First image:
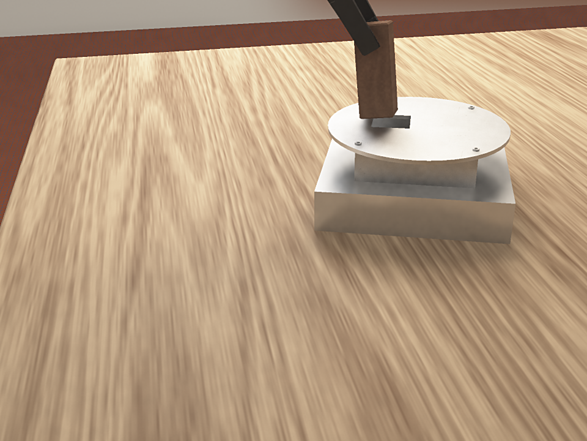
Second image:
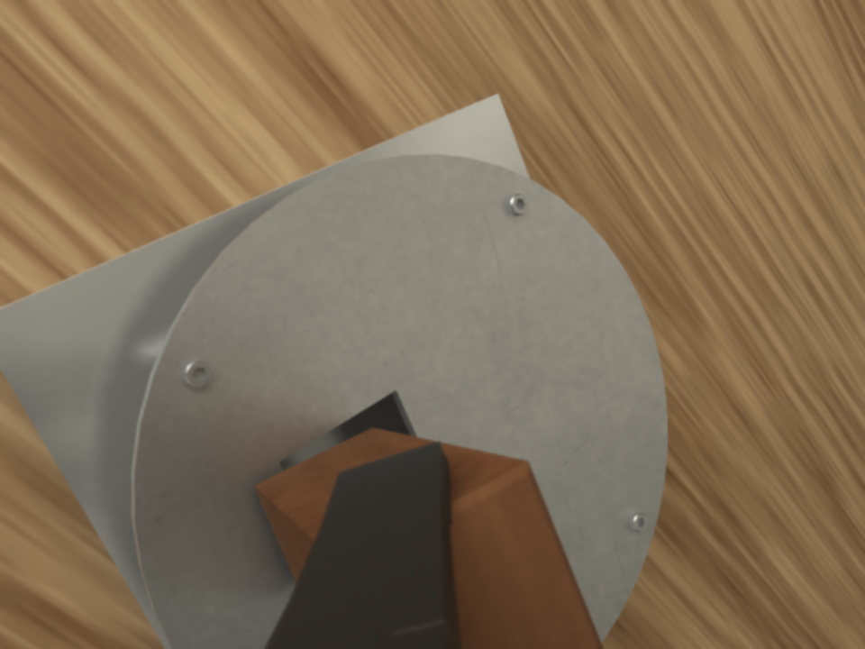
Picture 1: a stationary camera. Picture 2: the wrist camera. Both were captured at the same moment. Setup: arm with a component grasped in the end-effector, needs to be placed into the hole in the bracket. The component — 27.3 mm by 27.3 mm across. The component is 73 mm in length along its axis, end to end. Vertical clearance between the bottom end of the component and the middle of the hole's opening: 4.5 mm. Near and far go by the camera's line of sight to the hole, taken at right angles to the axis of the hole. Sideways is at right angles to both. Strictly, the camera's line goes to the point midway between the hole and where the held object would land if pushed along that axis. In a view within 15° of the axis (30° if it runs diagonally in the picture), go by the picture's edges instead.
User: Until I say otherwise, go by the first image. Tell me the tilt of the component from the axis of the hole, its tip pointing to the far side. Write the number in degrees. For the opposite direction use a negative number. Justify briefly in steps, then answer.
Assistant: If it were straight, the component would be seen about 70° from end-on
It's seen about 79° from end-on
Its back end leans 79 - 70 = 9° to the far side, so its tip points to the near side
Final answer: -9
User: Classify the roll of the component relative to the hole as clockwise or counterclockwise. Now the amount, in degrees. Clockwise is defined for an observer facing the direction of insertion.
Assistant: Clockwise, 5°
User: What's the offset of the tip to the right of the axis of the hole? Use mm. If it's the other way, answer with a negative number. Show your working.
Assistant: Tip at (379, 115), hole at (391, 121)
Gap along the axis ≈ 4.5 mm
Pushed straight in, it lands at (378, 120)
Its miss has a component of 12.5 px left
Scale that way ≈ 1.24 px/mm
Offset = 12.5 / 1.24 = 10.1 mm
Final answer: -10.1
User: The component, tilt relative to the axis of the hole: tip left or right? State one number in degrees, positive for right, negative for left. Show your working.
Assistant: Tip at (379, 115)
50 mm back along its center line: (375, 52)
If it were straight, that would be at (381, 54)
The difference has a component of 6.7 px left
At about 1.28 px/mm, that's 6.7 / 1.28 = 5.2 mm
Its back end leans asin(5.2 / 50) = 6° that way, so its tip points right
Final answer: 6
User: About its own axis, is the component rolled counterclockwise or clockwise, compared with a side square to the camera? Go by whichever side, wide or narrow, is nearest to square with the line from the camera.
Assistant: Clockwise
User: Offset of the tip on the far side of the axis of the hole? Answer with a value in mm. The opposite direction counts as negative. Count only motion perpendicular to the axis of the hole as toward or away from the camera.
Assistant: 0.5
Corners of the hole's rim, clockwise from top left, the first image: (373, 113), (411, 115), (409, 128), (370, 126)
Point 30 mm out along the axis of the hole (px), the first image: (393, 85)
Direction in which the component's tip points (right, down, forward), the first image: [0.10, 0.95, 0.31]
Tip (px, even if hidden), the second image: (338, 513)
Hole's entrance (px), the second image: (368, 484)
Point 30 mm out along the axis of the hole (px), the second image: (438, 515)
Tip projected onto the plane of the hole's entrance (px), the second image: (330, 509)
